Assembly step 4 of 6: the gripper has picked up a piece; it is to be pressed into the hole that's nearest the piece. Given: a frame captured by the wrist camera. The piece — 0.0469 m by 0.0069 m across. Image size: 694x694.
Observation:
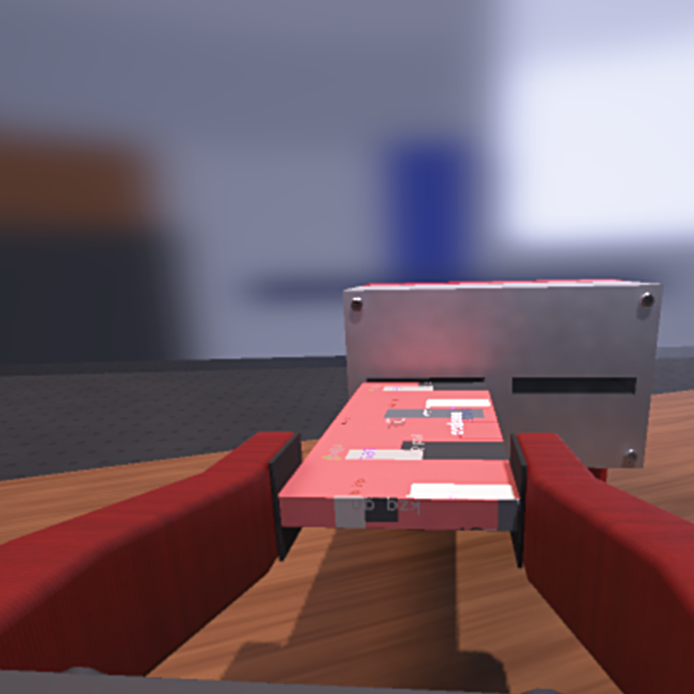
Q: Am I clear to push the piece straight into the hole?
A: Yes. It's lined up and straight, so push it straight in.
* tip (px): [423, 391]
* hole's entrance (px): [424, 386]
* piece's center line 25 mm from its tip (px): [419, 410]
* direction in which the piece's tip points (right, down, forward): [0.08, -0.26, 0.96]
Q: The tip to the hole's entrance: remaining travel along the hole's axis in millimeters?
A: Can't tell exactly when looking along the axis: about 1 to 22 mm. A look from the side would help.
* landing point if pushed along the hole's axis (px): [425, 386]
